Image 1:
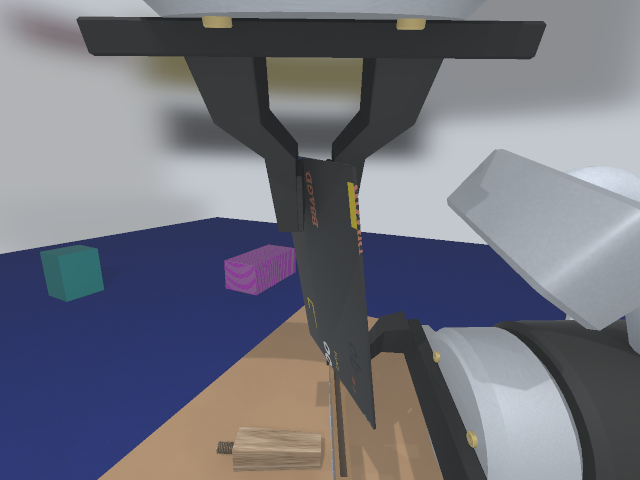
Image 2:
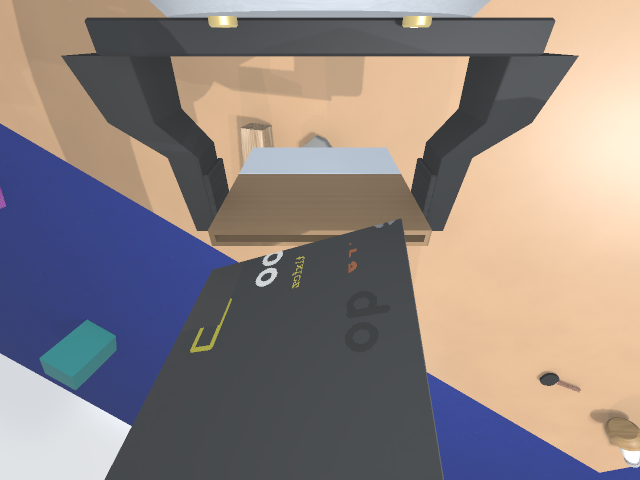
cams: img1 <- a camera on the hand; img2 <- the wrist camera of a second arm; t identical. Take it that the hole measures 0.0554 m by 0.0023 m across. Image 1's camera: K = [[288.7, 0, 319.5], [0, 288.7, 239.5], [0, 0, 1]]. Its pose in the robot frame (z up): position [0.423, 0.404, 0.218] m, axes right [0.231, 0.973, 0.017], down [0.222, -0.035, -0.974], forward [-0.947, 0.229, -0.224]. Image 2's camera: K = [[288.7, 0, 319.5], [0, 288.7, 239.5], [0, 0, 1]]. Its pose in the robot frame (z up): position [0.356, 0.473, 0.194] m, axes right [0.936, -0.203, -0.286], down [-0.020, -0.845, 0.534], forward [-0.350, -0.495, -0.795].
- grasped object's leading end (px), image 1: (336, 372)
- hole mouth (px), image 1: (337, 392)
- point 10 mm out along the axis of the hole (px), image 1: (338, 376)
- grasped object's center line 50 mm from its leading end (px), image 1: (321, 265)
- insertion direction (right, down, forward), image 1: [0.02, 0.87, 0.49]
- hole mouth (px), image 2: (319, 238)
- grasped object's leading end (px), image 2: (295, 248)
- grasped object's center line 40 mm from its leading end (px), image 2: (249, 430)
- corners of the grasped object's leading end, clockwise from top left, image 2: (216, 268), (395, 219), (396, 222), (218, 270)
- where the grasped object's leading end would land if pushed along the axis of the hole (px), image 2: (296, 238)
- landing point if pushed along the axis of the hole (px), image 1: (336, 378)
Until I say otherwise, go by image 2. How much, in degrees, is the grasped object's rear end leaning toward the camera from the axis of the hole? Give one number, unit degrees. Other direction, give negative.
-6
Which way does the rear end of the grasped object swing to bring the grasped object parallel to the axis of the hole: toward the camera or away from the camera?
toward
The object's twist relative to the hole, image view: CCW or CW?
CCW
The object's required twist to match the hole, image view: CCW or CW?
CW
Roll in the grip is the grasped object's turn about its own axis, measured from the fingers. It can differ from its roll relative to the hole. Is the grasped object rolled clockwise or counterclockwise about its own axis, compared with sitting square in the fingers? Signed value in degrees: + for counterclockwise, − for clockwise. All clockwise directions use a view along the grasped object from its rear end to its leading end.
24
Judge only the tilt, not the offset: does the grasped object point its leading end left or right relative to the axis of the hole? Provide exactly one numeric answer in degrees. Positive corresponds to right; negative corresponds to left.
6
